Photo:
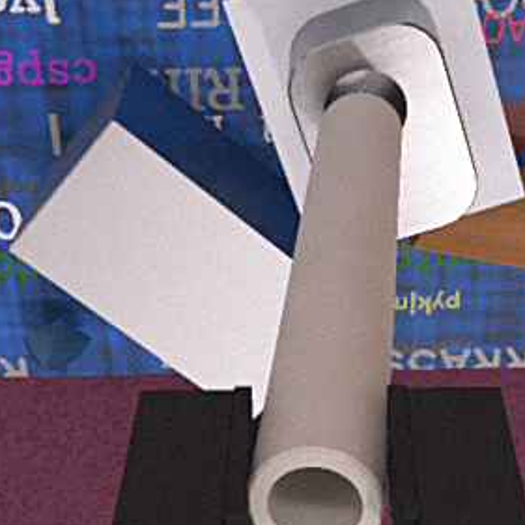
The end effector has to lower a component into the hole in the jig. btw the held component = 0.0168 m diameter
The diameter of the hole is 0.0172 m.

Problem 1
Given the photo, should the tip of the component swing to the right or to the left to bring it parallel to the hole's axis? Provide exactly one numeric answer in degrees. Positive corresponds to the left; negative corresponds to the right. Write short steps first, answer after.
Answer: Tip at [360, 133]
50 mm back along its center line: [346, 242]
If it were straight, that would be at [369, 242]
The difference has a component of 22.8 px to the left
At about 5.98 px/mm, that's 22.8 / 5.98 = 3.8 mm
Its tail end leans asin(3.8 / 50) = 4° that way, so its tip points to the right
Answer: 4

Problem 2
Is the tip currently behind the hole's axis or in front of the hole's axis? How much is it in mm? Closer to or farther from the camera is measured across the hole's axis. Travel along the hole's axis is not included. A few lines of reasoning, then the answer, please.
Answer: Tip at [360, 133], hole at [365, 111]
Gap along the axis ≈ 9.0 mm
Pushed straight in, it lands at [358, 117]
Its miss has a component of 5.8 px away from the viewer
Scale that way ≈ 4.69 px/mm
Offset = 5.8 / 4.69 = 1.2 mm
Answer: behind, 1.2 mm
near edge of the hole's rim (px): [362, 70]
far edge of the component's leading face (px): [364, 172]
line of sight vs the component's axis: 21°
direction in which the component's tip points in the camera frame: [0.10, -0.56, 0.83]
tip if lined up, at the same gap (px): [367, 126]
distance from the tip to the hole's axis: 2.0 mm
